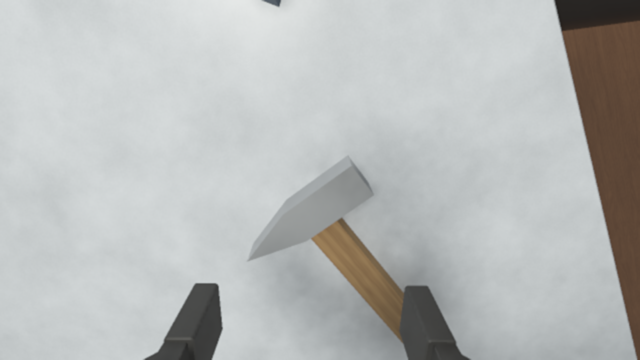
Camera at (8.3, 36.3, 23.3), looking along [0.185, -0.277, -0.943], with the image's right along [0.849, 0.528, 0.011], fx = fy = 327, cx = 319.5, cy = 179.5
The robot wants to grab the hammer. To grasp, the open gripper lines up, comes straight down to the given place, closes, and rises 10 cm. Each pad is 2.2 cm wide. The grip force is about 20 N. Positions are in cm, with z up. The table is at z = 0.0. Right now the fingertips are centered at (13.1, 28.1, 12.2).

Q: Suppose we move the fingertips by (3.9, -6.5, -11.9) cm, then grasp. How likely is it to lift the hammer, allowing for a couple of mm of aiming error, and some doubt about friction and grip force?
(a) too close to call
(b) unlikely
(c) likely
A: b

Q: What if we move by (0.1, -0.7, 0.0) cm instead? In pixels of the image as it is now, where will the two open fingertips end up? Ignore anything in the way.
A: (216, 319) and (394, 320)

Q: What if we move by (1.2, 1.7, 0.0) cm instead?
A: (266, 290) and (449, 292)

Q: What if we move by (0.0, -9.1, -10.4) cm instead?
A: (205, 295) and (300, 296)

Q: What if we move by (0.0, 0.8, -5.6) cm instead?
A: (254, 228) and (385, 230)
